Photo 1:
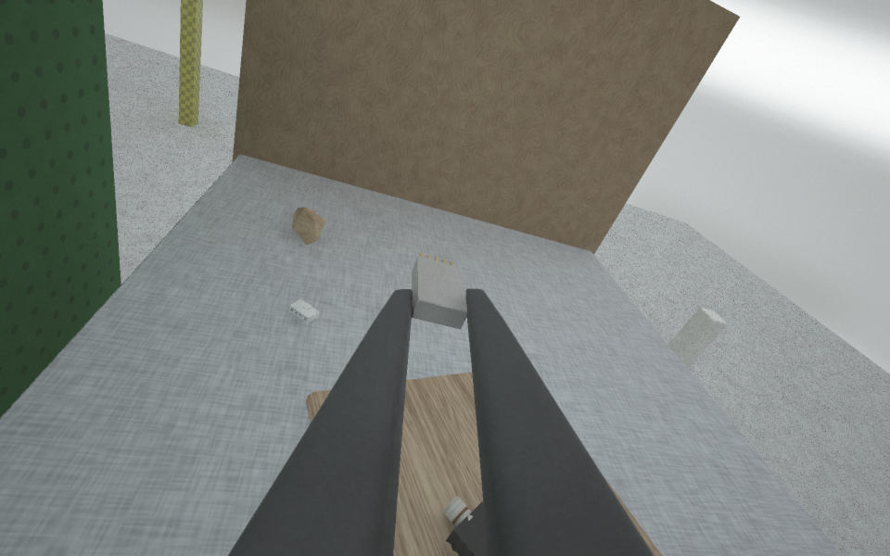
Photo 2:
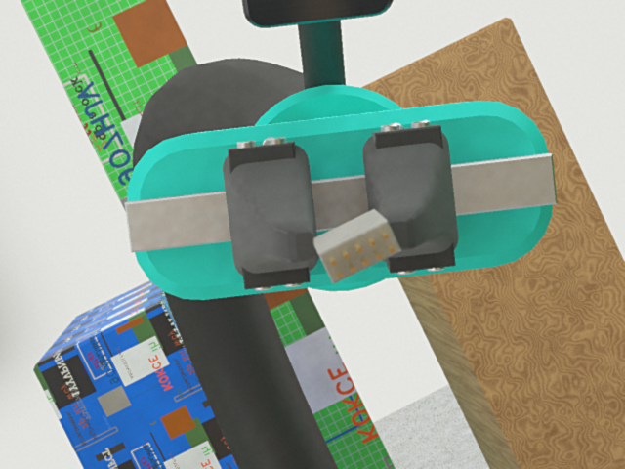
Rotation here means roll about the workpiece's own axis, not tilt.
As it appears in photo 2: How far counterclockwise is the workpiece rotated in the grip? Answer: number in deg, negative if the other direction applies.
19.3
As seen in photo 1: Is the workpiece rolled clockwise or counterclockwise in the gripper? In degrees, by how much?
Clockwise, 19.3°
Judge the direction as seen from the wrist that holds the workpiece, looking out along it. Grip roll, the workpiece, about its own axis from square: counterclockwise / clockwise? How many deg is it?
Clockwise, 19.3°
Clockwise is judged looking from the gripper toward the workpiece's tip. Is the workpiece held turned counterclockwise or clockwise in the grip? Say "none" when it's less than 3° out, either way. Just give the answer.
Clockwise
